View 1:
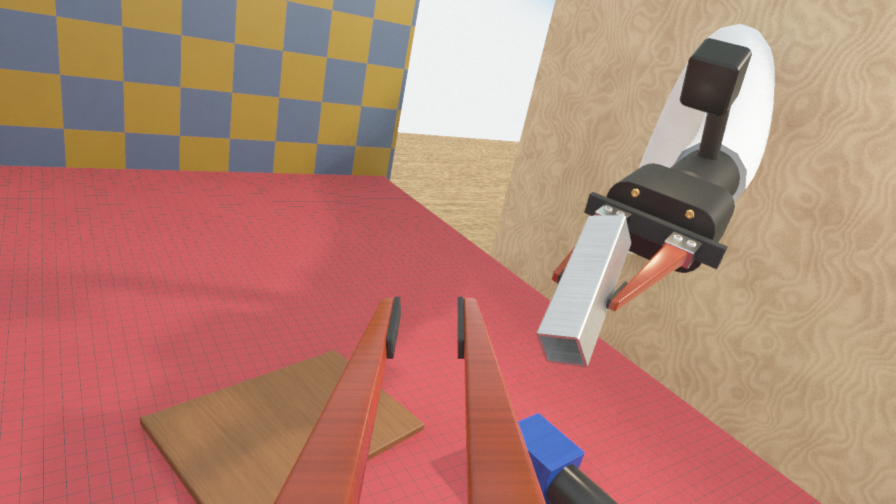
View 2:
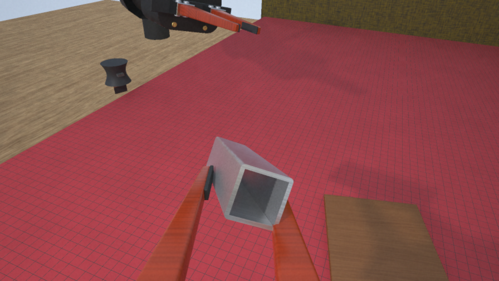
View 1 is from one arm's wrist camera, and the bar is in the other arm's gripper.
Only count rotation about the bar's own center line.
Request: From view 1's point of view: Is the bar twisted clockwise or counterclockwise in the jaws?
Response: Counterclockwise

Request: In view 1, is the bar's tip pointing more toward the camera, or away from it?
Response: Toward

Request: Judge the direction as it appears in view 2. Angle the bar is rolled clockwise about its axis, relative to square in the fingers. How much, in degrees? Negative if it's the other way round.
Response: 20
